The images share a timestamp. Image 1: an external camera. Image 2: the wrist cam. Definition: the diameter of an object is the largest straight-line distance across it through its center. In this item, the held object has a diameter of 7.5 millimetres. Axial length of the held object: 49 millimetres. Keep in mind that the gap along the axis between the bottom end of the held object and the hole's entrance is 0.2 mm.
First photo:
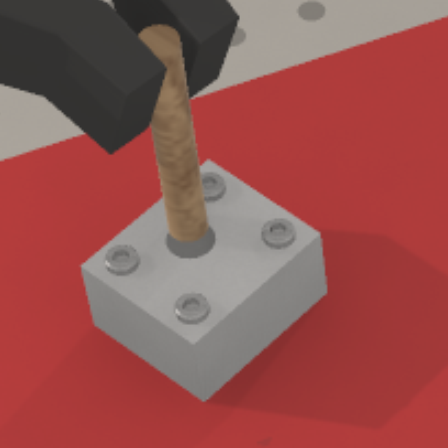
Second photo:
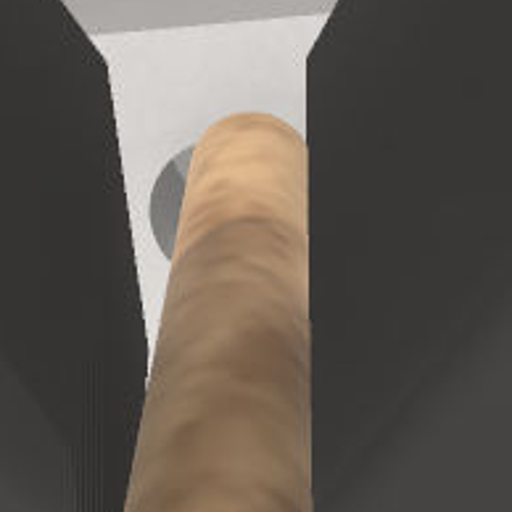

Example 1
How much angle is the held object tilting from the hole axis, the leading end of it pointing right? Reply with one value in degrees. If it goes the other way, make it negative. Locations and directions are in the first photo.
-1
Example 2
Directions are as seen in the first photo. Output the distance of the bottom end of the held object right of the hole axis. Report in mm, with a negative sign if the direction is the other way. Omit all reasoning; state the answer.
0.0
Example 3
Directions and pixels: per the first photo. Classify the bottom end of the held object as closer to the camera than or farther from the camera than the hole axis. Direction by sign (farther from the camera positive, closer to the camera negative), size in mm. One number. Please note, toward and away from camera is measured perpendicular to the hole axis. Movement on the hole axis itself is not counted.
3.1
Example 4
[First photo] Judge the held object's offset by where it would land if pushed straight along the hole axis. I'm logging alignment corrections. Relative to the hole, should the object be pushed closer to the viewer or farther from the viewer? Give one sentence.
It should be pushed closer to the viewer.
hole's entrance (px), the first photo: (190, 239)
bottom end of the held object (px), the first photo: (188, 226)
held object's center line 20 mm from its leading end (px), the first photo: (176, 154)
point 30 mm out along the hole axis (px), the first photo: (171, 129)
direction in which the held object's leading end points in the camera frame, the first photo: [-0.04, 0.55, 0.83]
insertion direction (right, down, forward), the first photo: [-0.03, 0.55, 0.83]
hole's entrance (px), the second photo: (225, 214)
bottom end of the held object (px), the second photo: (252, 173)
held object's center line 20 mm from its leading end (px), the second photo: (240, 301)
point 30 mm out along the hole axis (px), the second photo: (193, 430)
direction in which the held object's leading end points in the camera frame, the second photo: [0.00, -0.51, 0.86]
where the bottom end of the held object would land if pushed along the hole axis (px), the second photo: (252, 172)
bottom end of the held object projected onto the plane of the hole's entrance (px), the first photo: (188, 227)
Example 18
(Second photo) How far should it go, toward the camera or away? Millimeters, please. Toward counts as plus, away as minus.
-2.8 mm
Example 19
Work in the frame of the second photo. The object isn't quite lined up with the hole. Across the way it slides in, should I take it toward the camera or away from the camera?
away
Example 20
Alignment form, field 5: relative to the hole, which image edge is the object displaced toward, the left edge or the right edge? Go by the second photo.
Right edge
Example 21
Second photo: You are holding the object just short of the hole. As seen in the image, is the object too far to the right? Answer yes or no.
Yes
